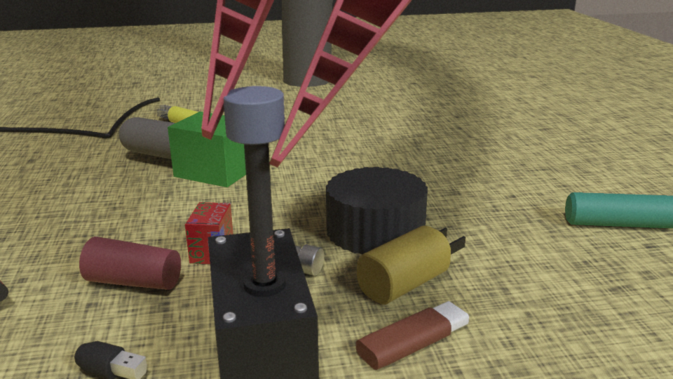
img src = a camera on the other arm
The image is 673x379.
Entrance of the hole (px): [264, 279]
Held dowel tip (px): [264, 276]
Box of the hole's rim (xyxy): [252, 272, 276, 285]
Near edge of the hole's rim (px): [264, 285]
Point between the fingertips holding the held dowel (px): [240, 148]
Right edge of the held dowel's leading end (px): [275, 275]
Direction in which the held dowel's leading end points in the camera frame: [0.00, 0.91, 0.42]
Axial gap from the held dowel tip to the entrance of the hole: 1.2 mm
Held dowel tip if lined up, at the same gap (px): [264, 276]
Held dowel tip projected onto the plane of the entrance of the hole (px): [264, 279]
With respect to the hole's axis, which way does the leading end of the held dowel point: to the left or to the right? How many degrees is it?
0°
